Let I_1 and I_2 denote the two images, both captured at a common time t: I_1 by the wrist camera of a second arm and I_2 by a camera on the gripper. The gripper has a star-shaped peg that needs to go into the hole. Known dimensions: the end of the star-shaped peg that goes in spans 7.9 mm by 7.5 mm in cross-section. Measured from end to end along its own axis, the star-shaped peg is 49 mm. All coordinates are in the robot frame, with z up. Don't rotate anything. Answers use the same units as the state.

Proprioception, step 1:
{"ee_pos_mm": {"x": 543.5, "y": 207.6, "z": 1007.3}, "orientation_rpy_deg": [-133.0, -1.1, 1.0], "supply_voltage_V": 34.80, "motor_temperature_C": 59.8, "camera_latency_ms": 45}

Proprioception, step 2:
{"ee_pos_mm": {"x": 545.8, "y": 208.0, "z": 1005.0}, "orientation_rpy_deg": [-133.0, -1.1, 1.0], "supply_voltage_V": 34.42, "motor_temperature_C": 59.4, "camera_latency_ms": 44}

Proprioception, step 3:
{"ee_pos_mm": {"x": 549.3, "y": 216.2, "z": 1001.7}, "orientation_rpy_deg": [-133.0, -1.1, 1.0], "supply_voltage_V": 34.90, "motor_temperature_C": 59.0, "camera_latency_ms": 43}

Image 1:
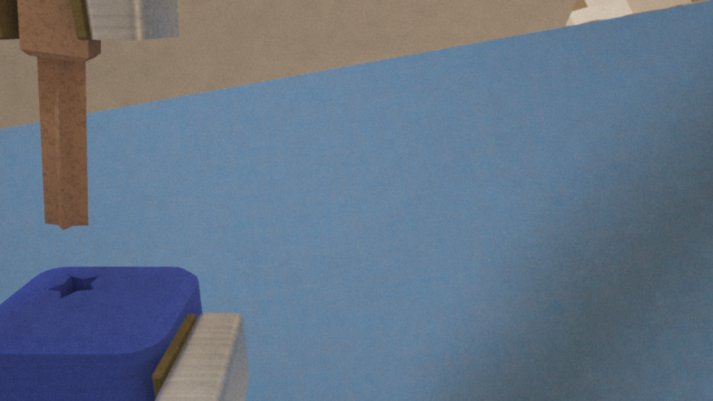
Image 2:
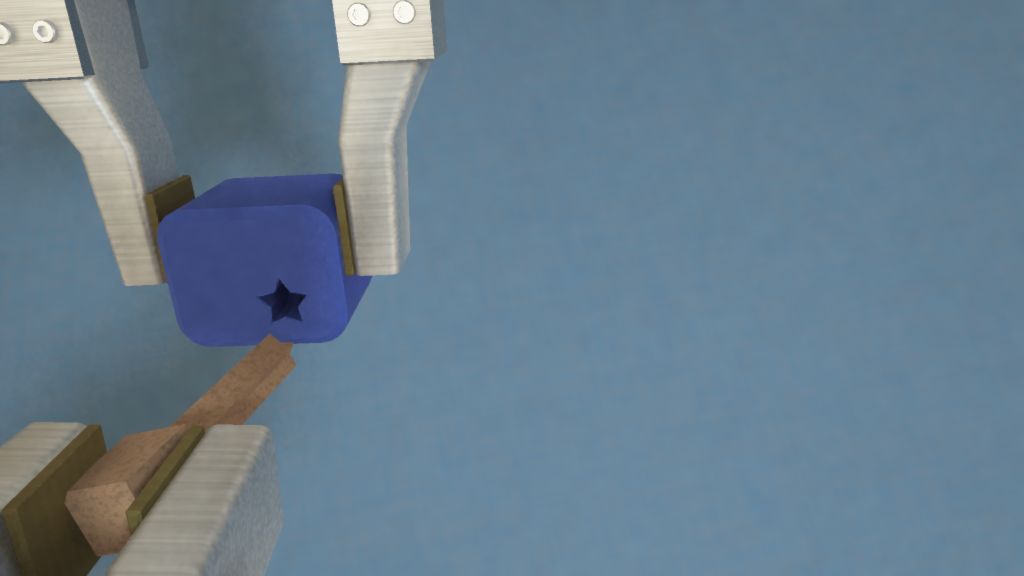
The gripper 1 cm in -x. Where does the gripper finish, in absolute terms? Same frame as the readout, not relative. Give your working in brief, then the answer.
Now at {"x": 549.3, "y": 216.2, "z": 1001.7}
Move by {"x": -10.0, "y": 0.0, "z": 0.0}
x: 549.3 - 10.0 = 539.3
y: 216.2 + 0.0 = 216.2
z: 1001.7 + 0.0 = 1001.7
=> {"x": 539.3, "y": 216.2, "z": 1001.7}
